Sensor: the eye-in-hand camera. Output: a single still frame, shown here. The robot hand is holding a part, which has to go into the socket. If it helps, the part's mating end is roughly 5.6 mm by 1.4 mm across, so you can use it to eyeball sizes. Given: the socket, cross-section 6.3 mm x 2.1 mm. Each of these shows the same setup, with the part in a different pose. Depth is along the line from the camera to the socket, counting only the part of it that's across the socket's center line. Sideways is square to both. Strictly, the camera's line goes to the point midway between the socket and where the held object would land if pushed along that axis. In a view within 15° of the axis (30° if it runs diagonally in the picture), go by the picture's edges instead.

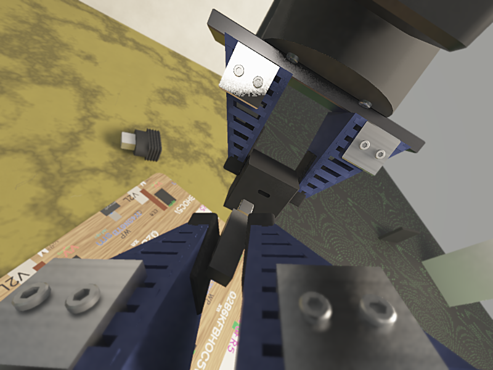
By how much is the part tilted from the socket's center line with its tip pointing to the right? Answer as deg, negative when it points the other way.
6

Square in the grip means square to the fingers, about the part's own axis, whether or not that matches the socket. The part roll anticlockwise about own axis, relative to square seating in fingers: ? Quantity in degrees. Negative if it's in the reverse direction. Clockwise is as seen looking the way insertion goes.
-28

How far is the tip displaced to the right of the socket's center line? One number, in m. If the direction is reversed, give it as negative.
-0.006

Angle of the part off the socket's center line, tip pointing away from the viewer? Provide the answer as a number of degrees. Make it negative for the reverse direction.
2

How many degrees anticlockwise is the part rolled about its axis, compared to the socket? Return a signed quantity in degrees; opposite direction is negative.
1

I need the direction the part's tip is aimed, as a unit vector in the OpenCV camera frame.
[0.22, -0.45, 0.86]

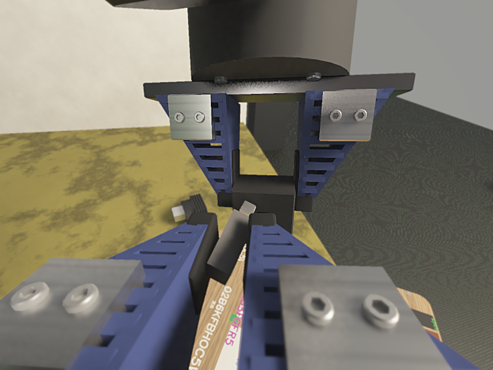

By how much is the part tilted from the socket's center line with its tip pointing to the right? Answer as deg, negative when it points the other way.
6

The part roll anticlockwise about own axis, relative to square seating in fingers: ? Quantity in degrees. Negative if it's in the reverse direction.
-24

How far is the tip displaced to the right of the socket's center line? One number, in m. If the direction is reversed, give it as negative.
-0.006

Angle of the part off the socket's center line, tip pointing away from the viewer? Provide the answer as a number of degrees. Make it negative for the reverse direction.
-1

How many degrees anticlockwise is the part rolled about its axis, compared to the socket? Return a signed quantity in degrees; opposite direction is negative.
-25

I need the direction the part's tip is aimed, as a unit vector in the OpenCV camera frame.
[0.25, -0.42, 0.87]

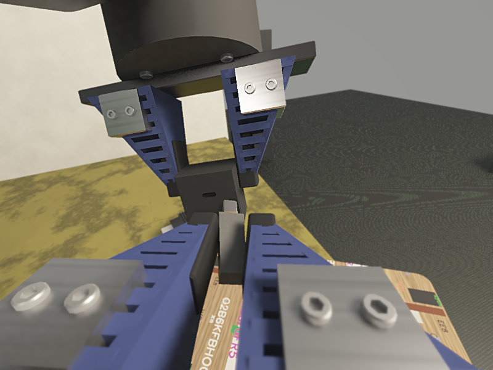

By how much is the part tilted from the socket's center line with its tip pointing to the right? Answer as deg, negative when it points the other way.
-11

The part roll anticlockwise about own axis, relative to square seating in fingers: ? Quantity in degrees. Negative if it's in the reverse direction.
-12

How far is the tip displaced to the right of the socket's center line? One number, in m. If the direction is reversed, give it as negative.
0.009

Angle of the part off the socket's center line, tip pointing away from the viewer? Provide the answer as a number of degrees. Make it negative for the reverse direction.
-2

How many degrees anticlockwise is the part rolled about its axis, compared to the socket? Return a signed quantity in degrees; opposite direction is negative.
-20

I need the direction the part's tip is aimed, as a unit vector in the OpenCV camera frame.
[-0.09, -0.48, 0.87]

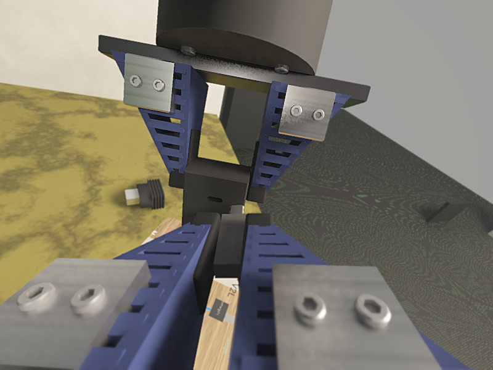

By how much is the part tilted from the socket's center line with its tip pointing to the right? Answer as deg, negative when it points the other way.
-1

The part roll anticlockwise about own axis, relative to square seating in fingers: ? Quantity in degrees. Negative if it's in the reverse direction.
0

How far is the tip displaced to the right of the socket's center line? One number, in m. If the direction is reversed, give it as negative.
0.010

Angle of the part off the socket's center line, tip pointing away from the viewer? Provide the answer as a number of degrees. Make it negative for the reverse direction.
5

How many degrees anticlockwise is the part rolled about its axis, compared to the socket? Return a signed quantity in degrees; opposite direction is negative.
11

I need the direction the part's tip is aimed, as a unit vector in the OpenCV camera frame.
[0.02, -0.35, 0.94]

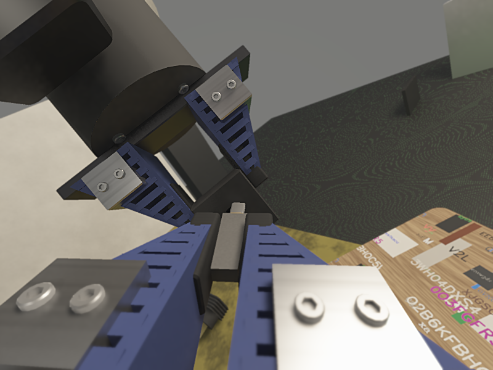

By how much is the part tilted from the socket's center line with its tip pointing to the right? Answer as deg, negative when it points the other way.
13

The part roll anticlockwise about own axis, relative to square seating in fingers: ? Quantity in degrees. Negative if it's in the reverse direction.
0

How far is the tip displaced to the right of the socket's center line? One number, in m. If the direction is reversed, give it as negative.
0.002

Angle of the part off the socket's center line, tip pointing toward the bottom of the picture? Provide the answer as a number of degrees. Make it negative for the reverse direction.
-19

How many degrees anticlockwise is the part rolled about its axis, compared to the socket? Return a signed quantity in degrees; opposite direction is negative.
-37

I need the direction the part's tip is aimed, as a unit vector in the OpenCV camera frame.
[0.06, -0.42, 0.91]

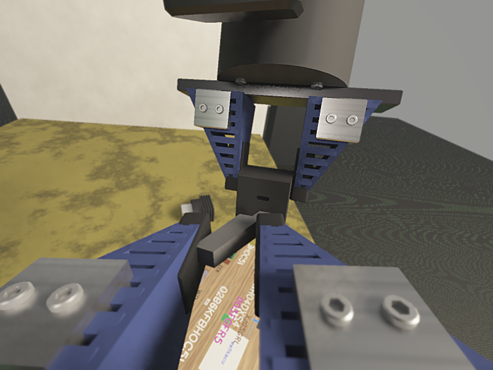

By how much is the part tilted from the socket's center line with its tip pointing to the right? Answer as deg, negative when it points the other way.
18

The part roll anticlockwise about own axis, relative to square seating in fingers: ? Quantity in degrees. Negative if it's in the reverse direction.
1

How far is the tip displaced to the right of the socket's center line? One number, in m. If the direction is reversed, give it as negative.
0.003

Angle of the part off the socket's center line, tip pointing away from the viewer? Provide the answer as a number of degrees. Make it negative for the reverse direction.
1

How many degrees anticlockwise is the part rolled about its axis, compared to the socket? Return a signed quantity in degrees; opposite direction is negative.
9

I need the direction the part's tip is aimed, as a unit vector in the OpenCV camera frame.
[0.51, -0.20, 0.84]

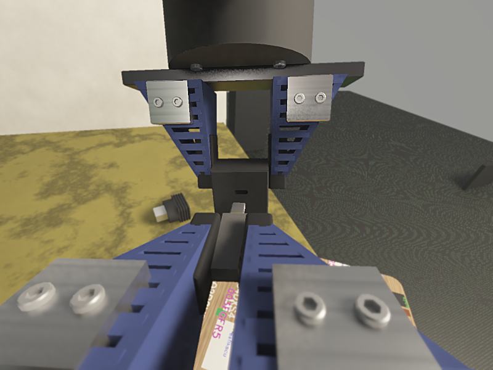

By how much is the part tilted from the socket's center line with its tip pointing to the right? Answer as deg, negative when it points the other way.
0

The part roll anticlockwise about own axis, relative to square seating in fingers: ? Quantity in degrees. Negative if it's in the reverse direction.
0

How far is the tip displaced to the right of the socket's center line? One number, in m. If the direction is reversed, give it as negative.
0.000

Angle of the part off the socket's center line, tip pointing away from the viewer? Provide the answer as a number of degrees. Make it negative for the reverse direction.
0

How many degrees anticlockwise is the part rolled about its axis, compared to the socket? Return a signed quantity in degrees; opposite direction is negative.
0

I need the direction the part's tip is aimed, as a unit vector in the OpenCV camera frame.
[0.06, -0.42, 0.91]

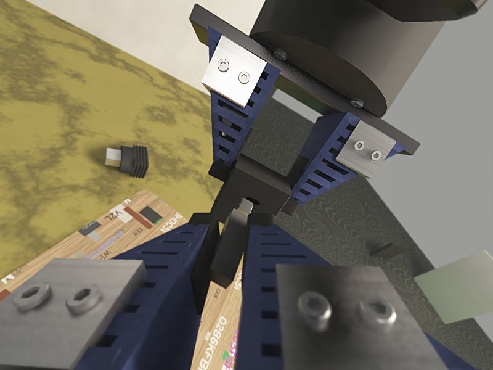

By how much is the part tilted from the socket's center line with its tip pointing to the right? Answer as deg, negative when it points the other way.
8

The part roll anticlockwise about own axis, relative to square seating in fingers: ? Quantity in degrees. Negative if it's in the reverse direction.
-31

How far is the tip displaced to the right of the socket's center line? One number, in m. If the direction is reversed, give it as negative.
-0.002

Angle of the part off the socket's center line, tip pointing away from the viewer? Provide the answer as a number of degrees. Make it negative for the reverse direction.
-6

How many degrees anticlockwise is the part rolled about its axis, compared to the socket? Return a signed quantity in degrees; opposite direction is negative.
-1

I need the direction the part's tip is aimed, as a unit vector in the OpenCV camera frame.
[0.21, -0.49, 0.85]
